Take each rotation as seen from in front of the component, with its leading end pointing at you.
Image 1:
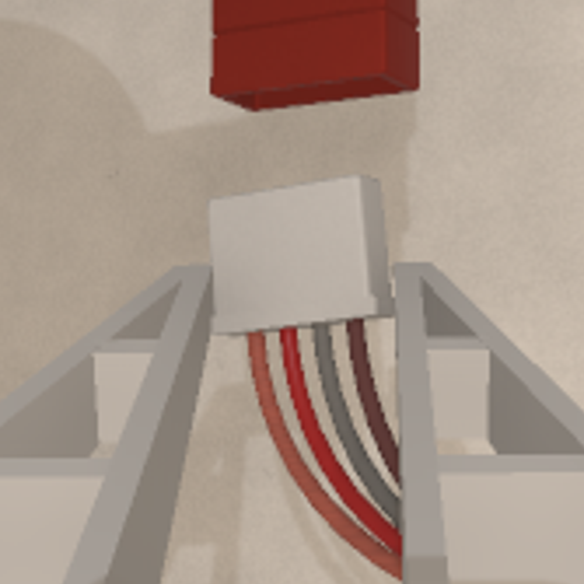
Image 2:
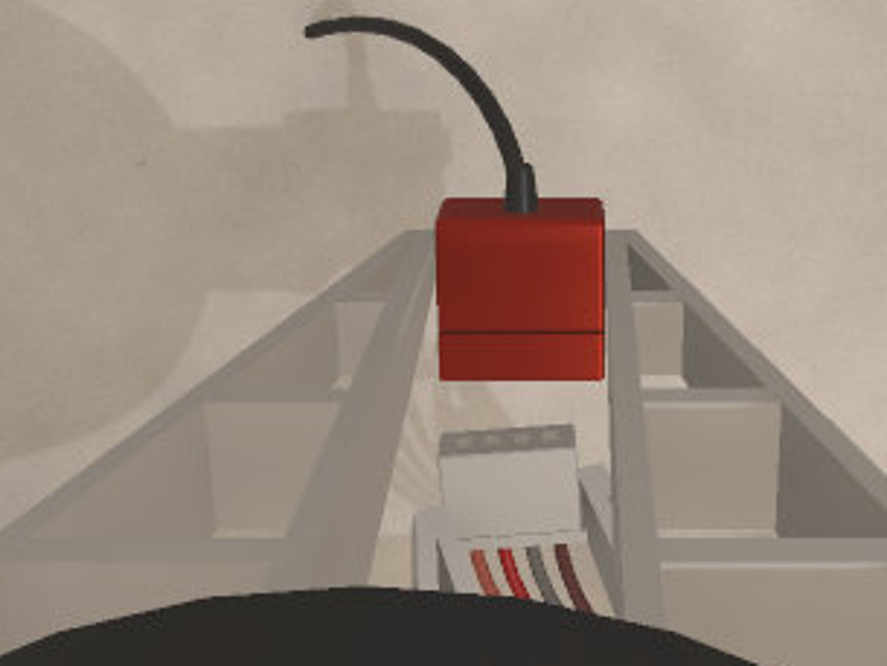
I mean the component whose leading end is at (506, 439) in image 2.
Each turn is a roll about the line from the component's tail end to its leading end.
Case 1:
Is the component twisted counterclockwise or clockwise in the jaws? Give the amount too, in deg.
24.2° clockwise
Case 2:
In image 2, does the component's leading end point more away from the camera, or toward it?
toward
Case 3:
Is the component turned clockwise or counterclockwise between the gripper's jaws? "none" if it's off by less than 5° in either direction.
clockwise
